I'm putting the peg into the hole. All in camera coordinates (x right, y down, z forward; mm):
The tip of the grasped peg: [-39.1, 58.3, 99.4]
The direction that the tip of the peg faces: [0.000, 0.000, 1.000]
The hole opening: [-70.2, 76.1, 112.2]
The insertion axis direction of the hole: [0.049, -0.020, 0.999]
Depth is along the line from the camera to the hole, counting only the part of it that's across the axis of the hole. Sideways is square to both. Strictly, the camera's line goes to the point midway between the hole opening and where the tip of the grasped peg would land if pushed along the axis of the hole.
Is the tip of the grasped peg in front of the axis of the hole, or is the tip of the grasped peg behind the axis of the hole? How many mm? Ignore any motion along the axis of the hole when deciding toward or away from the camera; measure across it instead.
in front, 34.4 mm

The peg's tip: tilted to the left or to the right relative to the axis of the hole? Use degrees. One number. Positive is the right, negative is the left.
-1

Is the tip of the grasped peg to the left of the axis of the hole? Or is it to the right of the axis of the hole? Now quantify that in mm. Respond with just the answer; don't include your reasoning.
right, 12.2 mm

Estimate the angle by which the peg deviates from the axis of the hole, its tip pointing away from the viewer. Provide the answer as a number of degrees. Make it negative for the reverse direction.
3
